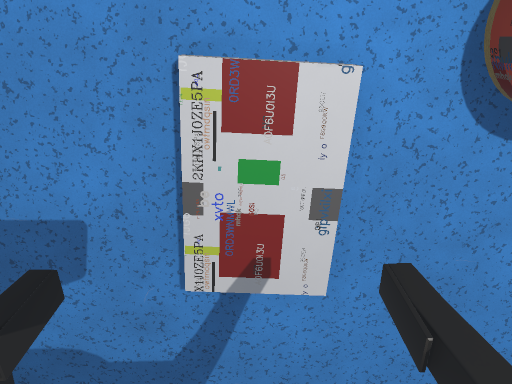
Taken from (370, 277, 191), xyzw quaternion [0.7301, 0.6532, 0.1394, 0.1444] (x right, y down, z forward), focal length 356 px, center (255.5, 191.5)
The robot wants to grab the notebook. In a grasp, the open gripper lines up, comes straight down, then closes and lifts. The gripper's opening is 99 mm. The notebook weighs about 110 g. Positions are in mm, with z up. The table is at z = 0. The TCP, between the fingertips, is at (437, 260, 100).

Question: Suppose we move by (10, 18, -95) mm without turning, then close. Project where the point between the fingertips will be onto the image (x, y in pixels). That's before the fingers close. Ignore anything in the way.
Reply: (267, 188)

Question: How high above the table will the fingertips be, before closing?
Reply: 6 mm

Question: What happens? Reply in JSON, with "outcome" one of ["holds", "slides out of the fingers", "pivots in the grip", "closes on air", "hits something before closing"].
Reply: {"outcome": "holds"}

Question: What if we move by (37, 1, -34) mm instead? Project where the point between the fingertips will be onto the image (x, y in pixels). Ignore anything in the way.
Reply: (242, 300)

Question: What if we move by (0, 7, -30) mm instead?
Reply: (244, 231)

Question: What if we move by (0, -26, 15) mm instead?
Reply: (124, 323)

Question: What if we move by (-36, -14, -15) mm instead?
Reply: (163, 162)

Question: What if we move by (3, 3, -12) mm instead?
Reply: (233, 266)

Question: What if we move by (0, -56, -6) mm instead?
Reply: (55, 285)

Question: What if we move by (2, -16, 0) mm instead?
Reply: (172, 292)

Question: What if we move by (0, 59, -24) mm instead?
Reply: (385, 224)
